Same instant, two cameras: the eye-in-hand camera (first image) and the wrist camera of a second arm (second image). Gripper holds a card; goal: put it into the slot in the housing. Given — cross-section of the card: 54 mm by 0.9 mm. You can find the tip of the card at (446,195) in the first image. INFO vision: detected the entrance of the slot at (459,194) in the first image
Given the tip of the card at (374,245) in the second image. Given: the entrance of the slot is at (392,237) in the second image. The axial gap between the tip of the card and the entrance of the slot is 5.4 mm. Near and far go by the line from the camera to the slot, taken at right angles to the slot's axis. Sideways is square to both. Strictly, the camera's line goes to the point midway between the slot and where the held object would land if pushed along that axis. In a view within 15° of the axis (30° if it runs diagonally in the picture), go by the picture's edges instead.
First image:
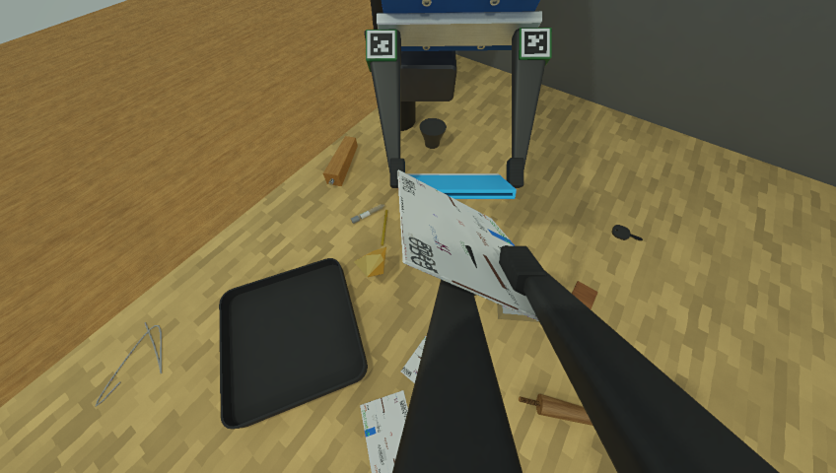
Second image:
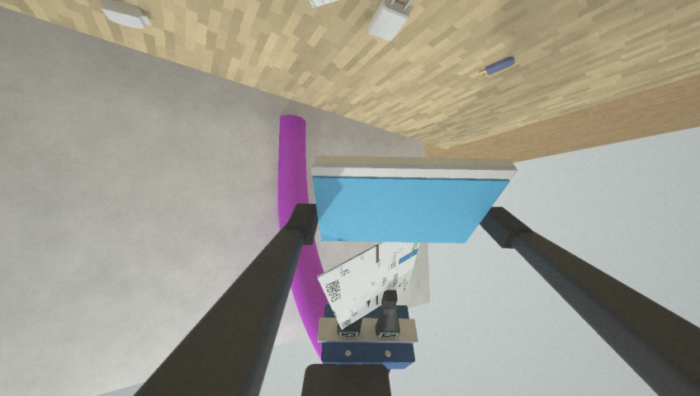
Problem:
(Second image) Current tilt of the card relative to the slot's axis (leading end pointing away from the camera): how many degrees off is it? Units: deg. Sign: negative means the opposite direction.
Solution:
-2

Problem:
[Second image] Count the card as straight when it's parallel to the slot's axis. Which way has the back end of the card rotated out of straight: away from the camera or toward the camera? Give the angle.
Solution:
Away from the camera, 2°

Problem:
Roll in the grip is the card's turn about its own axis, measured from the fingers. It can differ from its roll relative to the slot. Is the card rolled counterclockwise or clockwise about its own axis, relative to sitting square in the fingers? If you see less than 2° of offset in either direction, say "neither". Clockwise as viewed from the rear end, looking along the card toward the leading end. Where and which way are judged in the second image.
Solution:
Clockwise

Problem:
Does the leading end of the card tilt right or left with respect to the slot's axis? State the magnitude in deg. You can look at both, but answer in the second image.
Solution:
Left, 5°

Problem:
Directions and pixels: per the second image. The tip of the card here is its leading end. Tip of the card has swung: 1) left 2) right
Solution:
1

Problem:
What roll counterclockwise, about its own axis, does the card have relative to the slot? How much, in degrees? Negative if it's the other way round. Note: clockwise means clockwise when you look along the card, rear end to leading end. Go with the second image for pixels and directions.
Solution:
-29

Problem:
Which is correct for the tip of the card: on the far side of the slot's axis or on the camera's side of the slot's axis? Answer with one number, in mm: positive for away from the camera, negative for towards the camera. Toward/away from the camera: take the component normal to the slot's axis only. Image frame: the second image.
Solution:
-2.6
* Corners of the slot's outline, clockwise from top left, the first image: (407,193), (511,193), (511,196), (407,196)
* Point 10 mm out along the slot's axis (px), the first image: (461,200)
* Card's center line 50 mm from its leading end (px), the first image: (471,239)
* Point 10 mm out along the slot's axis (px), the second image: (389,249)
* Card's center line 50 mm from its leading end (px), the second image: (375,289)
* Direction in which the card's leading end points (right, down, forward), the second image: [-0.08, -0.66, -0.75]
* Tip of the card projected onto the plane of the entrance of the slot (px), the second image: (376,239)
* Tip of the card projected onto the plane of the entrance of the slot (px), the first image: (445,192)
